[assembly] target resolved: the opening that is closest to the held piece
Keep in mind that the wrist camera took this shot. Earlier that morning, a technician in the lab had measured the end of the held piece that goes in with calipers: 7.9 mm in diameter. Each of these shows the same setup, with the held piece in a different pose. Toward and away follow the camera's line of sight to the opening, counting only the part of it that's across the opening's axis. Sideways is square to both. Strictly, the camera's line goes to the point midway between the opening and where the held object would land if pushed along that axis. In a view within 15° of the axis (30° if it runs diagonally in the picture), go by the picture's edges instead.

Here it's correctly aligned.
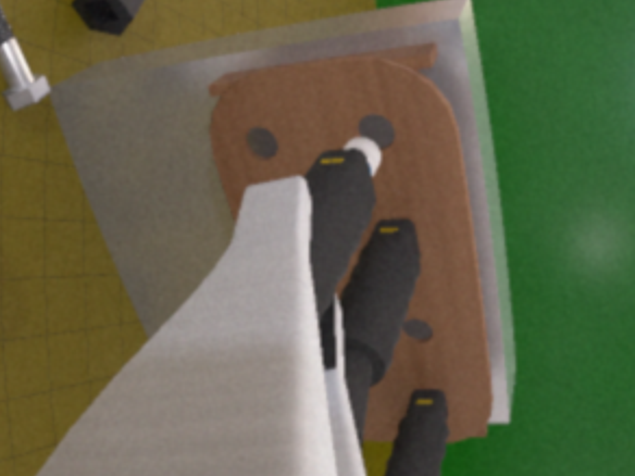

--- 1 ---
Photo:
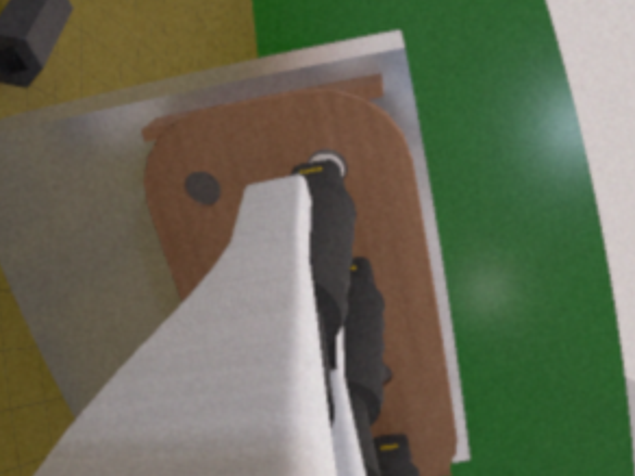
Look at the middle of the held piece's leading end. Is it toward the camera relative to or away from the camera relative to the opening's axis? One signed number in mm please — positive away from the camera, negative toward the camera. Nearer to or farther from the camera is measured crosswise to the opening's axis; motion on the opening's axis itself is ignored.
0
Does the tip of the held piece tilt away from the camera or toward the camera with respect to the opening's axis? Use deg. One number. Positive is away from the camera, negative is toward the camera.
0
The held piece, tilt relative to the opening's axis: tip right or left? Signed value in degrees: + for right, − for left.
0
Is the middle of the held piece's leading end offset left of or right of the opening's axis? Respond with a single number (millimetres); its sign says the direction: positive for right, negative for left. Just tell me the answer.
0
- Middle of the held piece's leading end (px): (325, 170)
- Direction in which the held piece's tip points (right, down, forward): [0.09, -0.29, 0.95]
